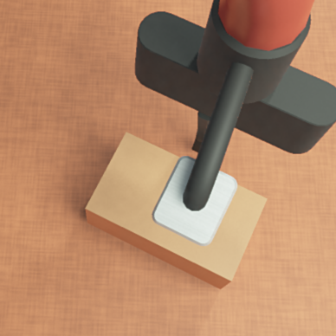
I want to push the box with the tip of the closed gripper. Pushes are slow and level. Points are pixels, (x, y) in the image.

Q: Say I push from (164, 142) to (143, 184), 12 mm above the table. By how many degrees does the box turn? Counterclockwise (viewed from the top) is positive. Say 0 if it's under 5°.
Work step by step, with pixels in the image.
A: In the image, it goes mostly down.
The center of mass is at (173, 211).
The push's line passes left of the center of mass.
Pushing down, left of the center of mass, turns it counterclockwise.
Answer: 18
